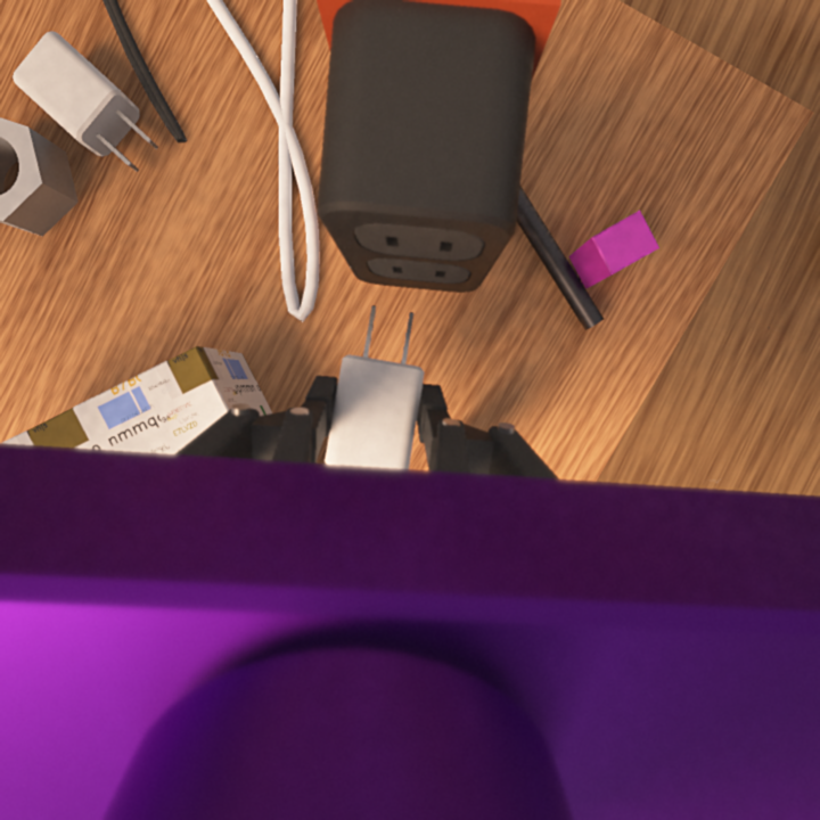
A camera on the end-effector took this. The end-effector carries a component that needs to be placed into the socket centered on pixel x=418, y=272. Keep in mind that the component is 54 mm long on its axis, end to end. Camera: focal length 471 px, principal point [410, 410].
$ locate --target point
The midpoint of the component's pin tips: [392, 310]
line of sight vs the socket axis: 77°
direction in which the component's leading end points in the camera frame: [0.16, -0.99, 0.05]
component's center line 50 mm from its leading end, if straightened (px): [378, 457]
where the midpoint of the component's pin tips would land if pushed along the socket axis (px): [395, 283]
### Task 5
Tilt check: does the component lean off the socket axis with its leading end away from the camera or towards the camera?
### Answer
away
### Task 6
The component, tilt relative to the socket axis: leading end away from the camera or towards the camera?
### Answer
away
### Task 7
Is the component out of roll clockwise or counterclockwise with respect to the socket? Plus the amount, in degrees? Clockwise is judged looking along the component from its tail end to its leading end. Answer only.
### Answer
clockwise, 4°
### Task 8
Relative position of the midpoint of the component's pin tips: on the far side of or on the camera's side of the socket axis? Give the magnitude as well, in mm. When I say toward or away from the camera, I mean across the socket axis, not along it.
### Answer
far side, 19.8 mm
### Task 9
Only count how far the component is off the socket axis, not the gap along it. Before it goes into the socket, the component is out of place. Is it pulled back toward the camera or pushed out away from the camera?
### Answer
Pushed out
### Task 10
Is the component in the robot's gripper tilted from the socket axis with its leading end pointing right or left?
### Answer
right
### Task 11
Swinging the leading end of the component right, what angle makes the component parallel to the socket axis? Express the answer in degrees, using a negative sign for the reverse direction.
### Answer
-4
